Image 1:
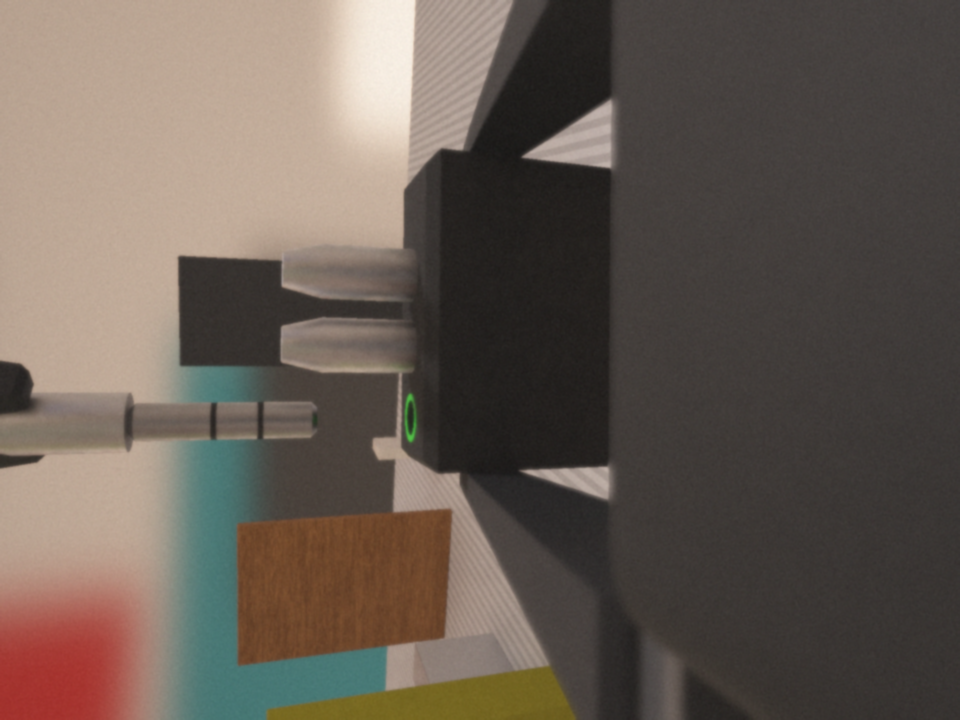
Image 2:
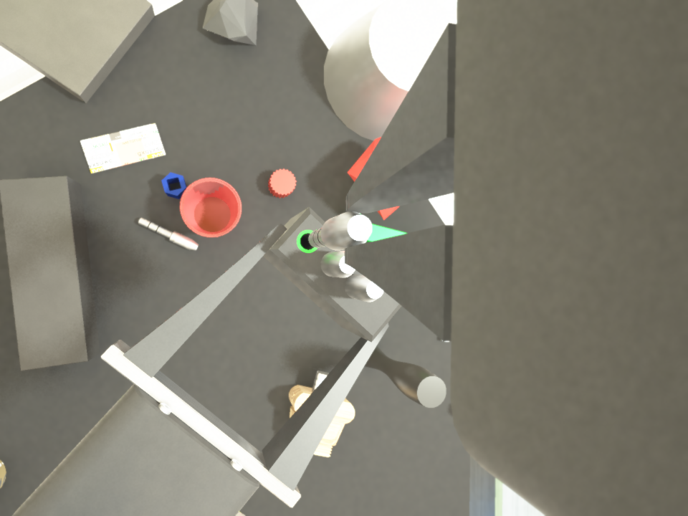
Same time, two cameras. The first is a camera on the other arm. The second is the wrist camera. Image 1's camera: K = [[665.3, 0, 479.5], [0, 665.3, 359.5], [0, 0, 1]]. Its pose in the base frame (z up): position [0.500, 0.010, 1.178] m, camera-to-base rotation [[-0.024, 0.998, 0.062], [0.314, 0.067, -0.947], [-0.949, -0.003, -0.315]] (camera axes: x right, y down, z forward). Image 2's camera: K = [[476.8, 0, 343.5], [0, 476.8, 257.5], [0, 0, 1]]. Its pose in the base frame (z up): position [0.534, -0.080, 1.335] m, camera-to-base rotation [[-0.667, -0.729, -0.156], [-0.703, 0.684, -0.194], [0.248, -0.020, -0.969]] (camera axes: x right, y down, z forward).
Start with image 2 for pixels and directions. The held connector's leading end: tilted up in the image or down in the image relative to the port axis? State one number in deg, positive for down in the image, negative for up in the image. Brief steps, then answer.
Leading end at (316, 239)
50 mm back along its center line: (356, 228)
If it were straight, that would be at (356, 228)
The difference has a component of 0.0 px up in the image
At about 3.92 px/mm, that's 0.0 / 3.92 = 0.0 mm
Its rear end leans asin(0.0 / 50) = 0° that way
Answer: 0
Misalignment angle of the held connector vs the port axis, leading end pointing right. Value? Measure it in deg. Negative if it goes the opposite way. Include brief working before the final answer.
Leading end at (316, 239)
50 mm back along its center line: (356, 228)
If it were straight, that would be at (356, 228)
The difference has a component of 0.0 px left
At about 3.77 px/mm, that's 0.0 / 3.77 = 0.0 mm
Its rear end leans asin(0.0 / 50) = 0° that way
Answer: 0
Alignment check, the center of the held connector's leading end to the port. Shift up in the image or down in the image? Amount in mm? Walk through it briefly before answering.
Leading end at (316, 239), port at (308, 241)
Gap along the axis ≈ 17.2 mm
Pushed straight in, it lands at (307, 241)
Its miss has a component of 0.0 px up in the image
Scale that way ≈ 2.56 px/mm
Offset = 0.0 / 2.56 = 0.0 mm
Answer: 0.0 mm
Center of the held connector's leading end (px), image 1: (316, 419)
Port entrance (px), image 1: (410, 417)
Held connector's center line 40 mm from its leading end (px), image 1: (59, 423)
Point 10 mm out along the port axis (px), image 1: (356, 418)
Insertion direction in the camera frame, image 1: [0.95, 0.01, 0.31]
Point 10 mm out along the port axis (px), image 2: (313, 240)
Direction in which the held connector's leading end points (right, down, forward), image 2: [-0.26, 0.01, 0.97]
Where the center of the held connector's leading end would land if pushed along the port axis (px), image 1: (410, 418)
